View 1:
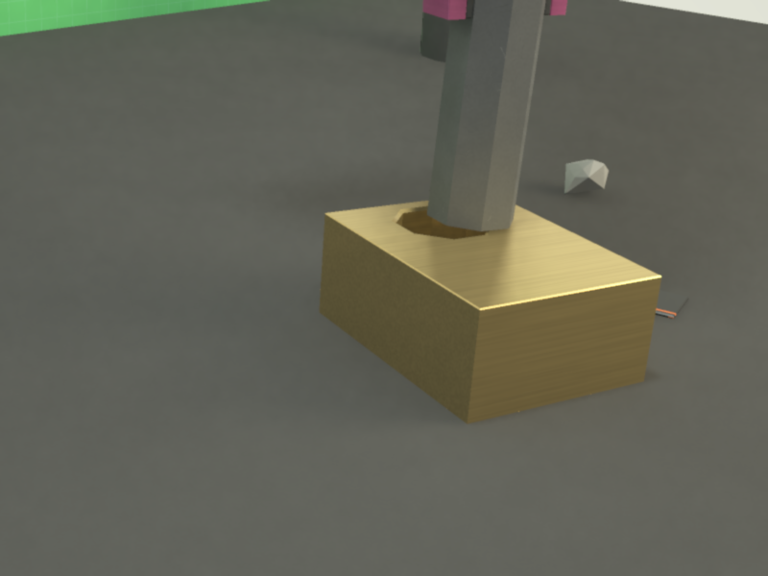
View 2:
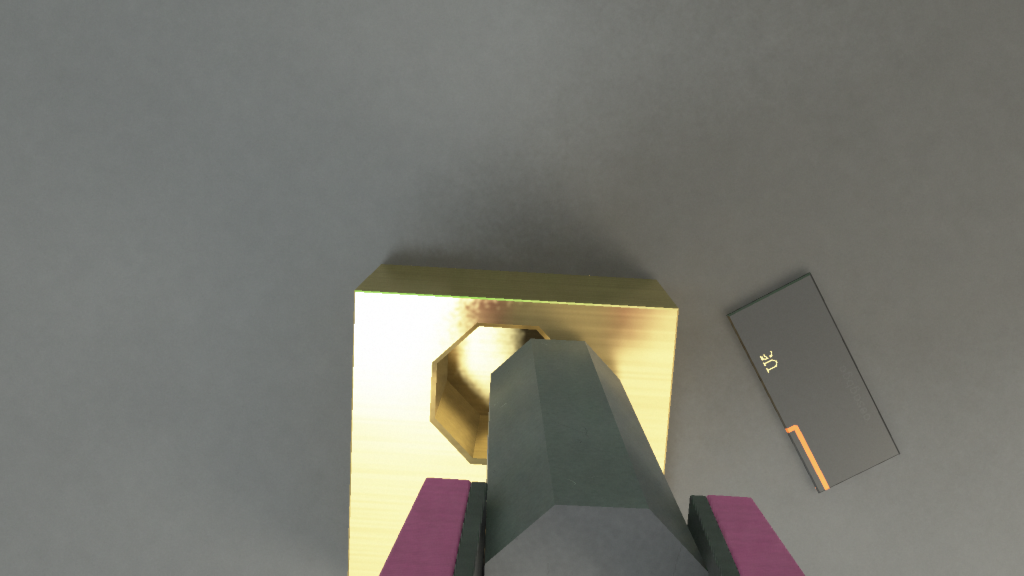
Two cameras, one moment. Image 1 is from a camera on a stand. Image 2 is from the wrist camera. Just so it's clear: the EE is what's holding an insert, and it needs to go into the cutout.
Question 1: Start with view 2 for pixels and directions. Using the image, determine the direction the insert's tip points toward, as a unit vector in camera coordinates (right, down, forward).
[-0.02, -0.18, 0.98]
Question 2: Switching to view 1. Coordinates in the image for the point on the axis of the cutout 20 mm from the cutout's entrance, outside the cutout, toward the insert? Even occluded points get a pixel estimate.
(448, 161)
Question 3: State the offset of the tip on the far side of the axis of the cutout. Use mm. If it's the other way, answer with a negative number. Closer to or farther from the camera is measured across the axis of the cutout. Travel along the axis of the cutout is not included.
6
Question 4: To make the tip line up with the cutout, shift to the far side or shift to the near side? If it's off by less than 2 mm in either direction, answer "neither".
near side
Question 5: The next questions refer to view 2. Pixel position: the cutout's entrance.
(504, 396)
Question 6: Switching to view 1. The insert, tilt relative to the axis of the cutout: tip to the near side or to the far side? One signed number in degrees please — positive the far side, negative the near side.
-1.2
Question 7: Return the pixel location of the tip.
(470, 216)
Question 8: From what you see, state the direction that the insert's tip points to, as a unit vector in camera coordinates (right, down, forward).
[-0.10, 0.93, 0.35]
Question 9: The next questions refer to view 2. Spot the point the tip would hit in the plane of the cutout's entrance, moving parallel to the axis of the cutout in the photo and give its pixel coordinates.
(553, 401)
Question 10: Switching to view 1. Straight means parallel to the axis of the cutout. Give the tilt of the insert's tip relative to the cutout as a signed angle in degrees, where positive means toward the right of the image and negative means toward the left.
-1.6°
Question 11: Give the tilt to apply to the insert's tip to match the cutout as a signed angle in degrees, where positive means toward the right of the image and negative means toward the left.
+1.6°
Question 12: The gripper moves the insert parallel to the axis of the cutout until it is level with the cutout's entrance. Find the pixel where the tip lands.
(470, 218)
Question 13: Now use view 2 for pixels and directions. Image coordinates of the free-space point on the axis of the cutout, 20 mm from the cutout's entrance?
(500, 427)
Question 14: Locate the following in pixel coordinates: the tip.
(553, 402)
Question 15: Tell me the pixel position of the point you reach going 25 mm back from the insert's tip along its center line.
(561, 444)
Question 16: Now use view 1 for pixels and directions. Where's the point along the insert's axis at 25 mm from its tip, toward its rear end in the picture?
(480, 142)
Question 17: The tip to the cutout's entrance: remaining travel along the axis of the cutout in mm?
1 mm
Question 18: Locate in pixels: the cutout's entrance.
(442, 221)
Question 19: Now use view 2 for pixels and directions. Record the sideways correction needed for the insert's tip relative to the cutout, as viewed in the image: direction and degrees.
Right, 2.0°
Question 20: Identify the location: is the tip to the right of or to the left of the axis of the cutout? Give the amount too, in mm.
10 mm right
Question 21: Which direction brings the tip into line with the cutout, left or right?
left
